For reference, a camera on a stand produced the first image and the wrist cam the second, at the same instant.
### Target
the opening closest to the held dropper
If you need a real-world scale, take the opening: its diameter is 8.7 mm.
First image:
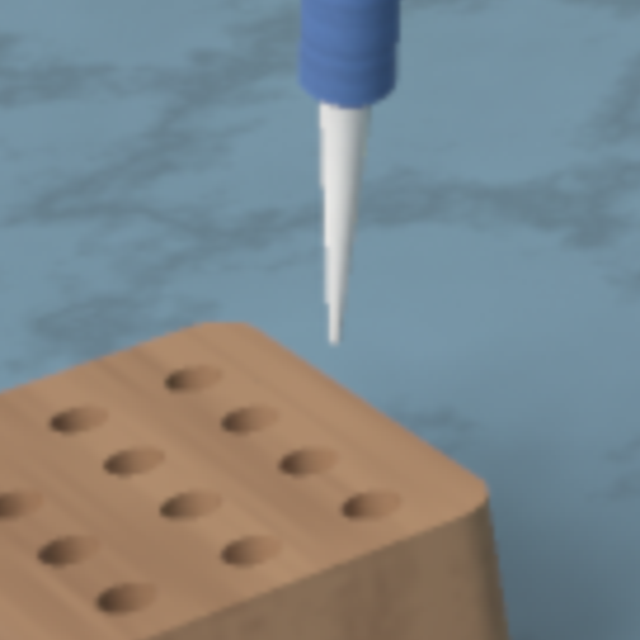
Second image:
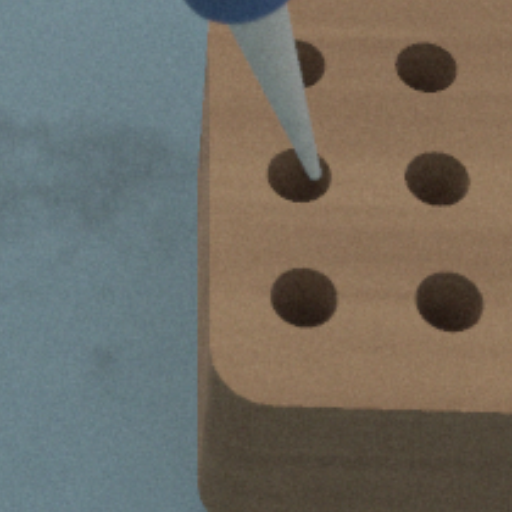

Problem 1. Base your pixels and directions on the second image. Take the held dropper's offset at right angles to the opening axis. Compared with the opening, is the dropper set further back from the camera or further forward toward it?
Further back

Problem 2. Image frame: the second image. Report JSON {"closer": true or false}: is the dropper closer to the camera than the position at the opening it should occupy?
{"closer": false}

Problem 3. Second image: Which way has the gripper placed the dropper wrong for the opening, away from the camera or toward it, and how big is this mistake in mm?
Away from the camera, 2 mm.

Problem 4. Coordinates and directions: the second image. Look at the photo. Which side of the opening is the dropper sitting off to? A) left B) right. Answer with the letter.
A

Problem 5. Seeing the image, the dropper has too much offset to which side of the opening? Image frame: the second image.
The left

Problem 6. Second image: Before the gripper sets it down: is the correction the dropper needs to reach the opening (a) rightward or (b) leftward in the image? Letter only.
a

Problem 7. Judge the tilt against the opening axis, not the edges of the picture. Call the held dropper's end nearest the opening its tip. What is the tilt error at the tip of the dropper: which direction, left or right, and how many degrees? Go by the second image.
Right, 14°

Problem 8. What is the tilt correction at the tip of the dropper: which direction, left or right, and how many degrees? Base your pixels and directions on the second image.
Left, 14°

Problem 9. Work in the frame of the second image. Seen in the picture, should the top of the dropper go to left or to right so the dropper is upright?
right

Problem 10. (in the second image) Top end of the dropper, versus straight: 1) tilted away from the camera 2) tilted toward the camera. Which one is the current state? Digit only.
2

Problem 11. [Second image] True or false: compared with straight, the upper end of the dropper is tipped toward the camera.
True
